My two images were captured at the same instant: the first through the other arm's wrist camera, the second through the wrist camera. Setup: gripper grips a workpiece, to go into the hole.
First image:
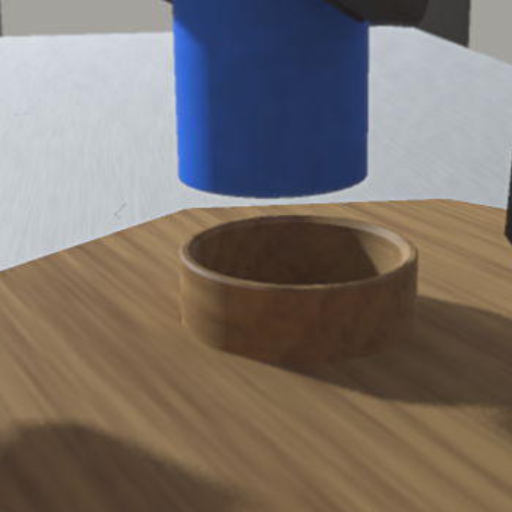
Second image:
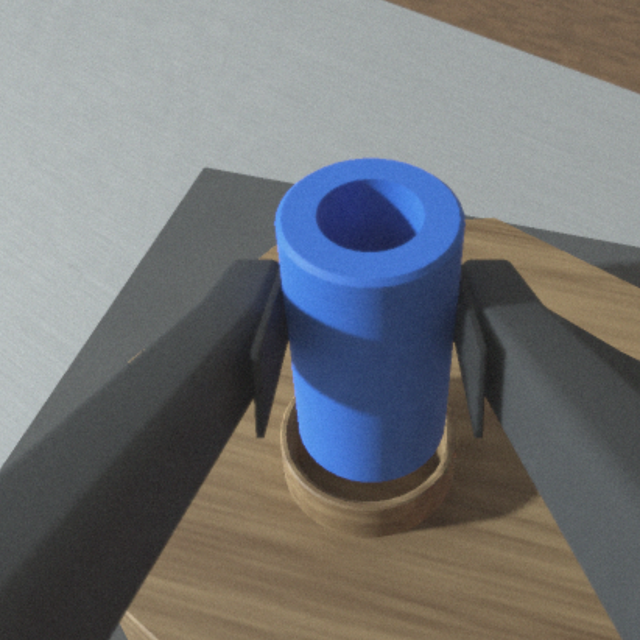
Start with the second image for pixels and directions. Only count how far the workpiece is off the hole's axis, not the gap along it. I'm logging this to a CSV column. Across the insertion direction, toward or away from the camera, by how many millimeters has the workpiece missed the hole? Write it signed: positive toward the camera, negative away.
6
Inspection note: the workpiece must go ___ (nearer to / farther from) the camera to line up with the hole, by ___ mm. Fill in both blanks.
Farther from, 6 mm
